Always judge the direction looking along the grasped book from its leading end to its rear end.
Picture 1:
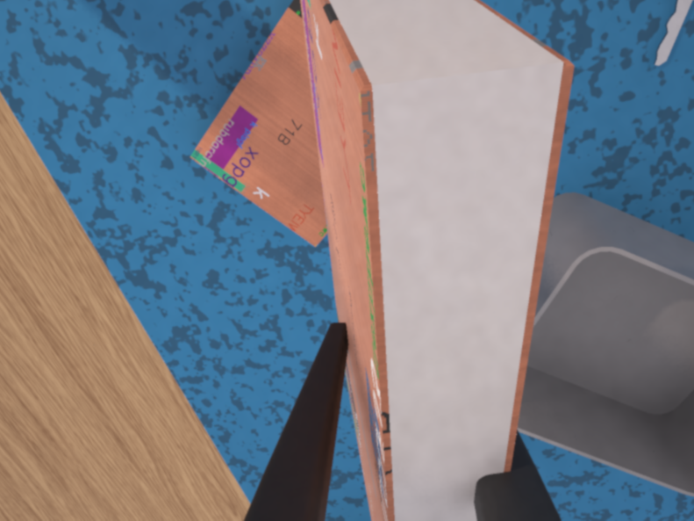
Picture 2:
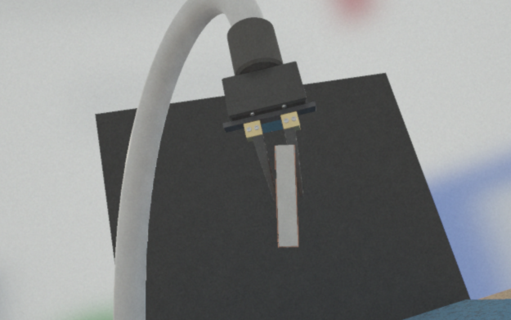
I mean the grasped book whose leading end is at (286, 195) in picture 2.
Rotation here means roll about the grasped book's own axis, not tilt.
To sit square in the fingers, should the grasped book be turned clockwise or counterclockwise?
Counterclockwise
